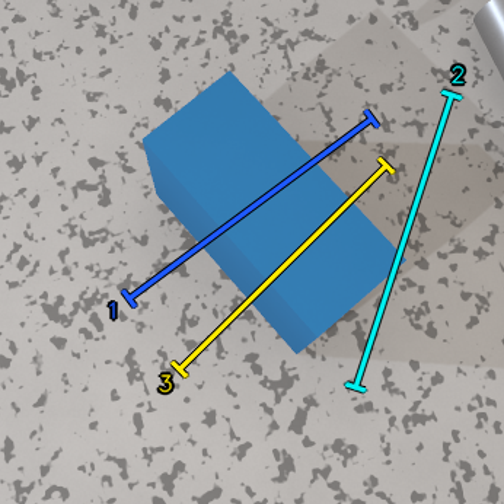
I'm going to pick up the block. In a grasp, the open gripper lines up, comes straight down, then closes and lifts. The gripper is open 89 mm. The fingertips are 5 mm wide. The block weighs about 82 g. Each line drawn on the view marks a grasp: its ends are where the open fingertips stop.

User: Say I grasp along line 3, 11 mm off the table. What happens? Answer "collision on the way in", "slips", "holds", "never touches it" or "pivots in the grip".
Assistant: holds
